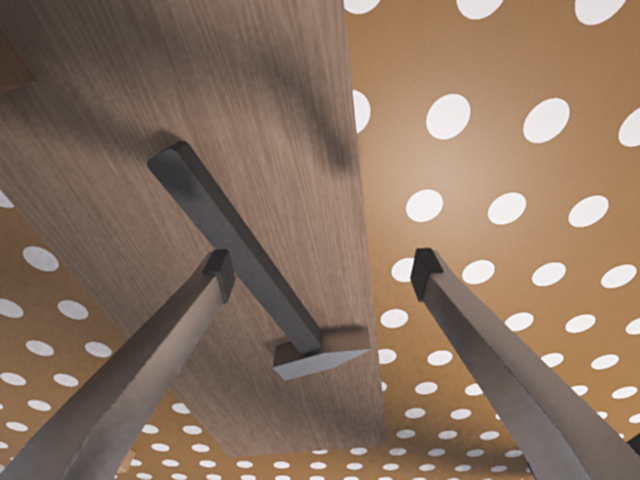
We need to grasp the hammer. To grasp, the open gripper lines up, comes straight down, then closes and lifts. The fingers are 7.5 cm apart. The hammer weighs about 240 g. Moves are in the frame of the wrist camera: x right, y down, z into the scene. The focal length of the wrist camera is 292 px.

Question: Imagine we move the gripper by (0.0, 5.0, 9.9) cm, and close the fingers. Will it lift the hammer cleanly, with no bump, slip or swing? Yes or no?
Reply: Yes

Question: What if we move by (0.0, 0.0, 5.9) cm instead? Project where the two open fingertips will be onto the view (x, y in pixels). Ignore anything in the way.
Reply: (261, 256) and (382, 255)

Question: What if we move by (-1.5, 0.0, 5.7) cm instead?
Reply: (237, 256) and (358, 256)

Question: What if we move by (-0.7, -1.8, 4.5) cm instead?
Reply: (244, 226) and (375, 225)
